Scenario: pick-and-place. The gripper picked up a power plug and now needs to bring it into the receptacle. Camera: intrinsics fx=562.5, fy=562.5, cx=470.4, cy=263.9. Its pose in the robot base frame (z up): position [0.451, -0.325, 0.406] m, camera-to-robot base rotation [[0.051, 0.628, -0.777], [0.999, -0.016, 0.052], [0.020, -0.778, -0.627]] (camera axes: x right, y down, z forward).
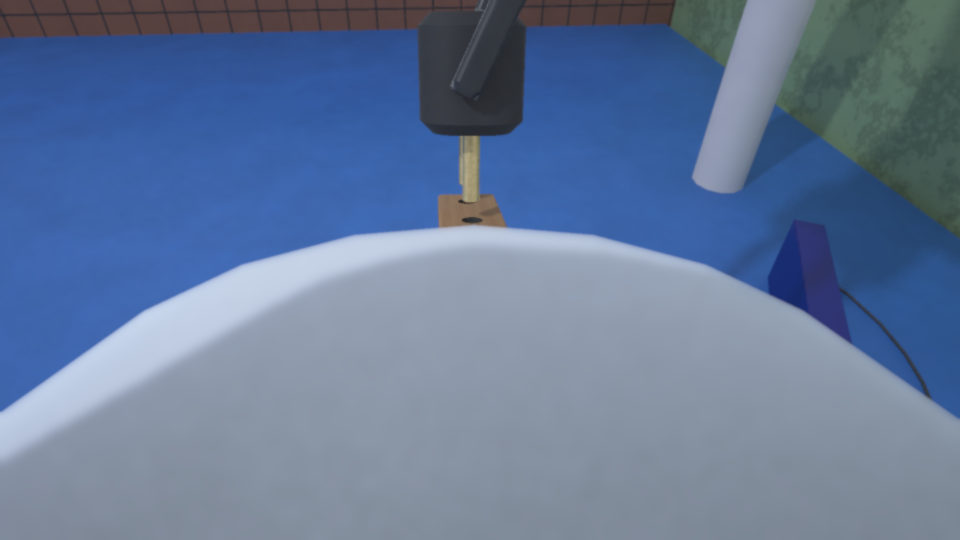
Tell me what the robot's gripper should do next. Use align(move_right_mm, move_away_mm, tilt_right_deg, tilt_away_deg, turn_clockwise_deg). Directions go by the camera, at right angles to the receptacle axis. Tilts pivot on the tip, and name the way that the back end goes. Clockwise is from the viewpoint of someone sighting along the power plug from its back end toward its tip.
align(0.3, -0.5, 0, 0, 0)
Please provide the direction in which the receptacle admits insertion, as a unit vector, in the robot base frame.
[0.30, 0.00, -0.95]
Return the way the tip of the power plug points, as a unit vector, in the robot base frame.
[0.30, 0.00, -0.95]
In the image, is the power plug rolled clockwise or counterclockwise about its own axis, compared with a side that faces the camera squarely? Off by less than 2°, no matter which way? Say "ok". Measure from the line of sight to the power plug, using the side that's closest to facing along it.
counterclockwise
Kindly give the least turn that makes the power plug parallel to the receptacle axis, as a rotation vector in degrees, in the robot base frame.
[0, 0, 0]
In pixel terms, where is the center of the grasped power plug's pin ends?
(468, 192)
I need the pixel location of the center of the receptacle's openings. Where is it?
(469, 210)
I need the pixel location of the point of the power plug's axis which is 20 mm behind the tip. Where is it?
(468, 118)
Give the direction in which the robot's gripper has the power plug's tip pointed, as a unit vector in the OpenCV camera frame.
[-0.01, 0.93, 0.36]
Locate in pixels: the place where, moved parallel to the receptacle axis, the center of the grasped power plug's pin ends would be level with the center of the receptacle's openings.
(468, 209)
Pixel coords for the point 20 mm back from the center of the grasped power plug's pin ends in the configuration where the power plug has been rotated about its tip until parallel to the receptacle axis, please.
(468, 118)
